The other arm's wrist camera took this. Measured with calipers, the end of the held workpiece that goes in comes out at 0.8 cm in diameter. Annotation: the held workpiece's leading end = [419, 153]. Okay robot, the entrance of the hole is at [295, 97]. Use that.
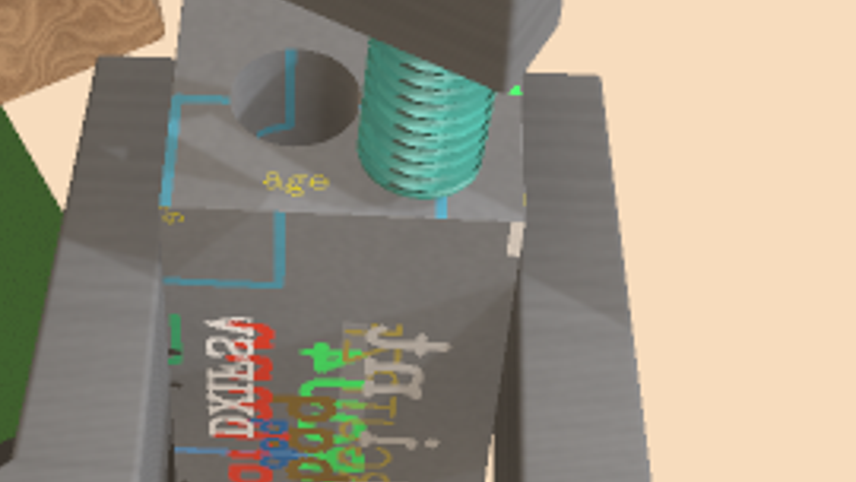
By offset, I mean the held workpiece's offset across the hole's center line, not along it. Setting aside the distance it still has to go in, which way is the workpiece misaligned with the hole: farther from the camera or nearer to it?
Nearer
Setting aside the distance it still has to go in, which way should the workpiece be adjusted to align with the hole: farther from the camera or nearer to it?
Farther
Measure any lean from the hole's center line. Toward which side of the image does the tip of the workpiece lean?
Left
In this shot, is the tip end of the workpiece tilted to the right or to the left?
It's tilted to the left.
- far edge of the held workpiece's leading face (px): [420, 107]
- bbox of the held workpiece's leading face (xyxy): [357, 107, 481, 201]
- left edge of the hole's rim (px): [229, 93]
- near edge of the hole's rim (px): [291, 146]
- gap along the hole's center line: 1.9 mm
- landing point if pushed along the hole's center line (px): [417, 173]
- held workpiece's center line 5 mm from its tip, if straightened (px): [424, 98]
